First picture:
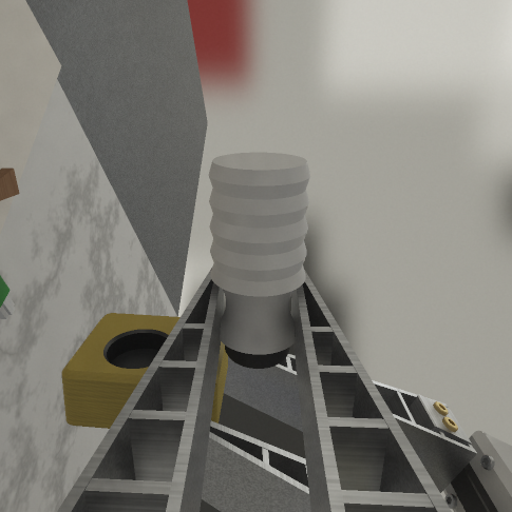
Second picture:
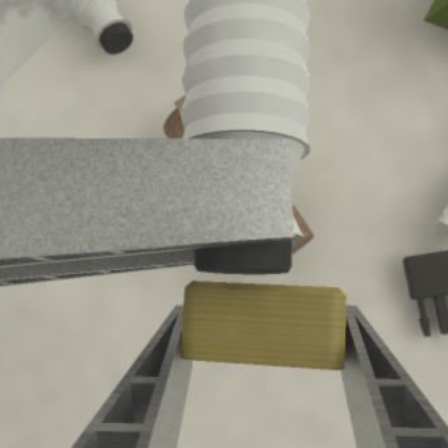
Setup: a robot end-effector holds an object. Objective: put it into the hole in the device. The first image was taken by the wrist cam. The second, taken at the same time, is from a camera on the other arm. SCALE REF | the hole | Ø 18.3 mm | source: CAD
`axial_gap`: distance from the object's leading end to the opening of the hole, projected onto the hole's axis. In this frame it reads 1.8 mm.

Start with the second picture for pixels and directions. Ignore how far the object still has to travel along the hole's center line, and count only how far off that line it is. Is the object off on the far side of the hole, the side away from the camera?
No
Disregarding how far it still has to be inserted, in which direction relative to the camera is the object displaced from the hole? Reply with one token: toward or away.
toward
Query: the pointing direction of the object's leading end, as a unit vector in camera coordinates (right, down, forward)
[-0.02, 0.99, -0.14]
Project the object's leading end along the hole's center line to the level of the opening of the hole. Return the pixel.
(242, 281)
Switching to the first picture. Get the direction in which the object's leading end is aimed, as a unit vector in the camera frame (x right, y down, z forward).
[0.00, 0.96, 0.29]
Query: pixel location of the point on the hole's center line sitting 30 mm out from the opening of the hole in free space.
(135, 248)
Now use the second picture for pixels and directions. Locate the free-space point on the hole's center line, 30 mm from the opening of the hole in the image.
(264, 166)
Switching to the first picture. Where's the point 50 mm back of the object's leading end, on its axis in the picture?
(259, 173)
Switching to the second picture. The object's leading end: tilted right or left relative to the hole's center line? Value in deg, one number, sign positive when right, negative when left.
2
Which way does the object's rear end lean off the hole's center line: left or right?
Left
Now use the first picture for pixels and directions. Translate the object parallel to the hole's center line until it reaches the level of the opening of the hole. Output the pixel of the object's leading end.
(256, 354)
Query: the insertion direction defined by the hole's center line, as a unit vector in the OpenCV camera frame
[-0.02, 0.97, 0.26]
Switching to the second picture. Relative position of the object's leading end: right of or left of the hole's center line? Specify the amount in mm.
Left, 4 mm
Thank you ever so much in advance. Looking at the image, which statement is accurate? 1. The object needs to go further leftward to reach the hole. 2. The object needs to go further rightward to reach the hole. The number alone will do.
2
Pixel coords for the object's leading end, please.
(242, 271)
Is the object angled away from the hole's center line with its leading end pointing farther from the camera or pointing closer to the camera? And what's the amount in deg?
Closer, 1°
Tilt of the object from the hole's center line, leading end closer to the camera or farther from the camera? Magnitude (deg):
Closer, 1°
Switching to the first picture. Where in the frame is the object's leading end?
(256, 349)
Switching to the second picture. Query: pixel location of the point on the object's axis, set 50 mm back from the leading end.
(247, 19)
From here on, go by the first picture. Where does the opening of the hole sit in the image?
(139, 347)
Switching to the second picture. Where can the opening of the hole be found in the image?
(259, 286)
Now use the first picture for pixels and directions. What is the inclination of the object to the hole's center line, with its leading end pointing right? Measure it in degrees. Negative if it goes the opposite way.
1
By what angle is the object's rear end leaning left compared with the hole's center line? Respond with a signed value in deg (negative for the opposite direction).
1
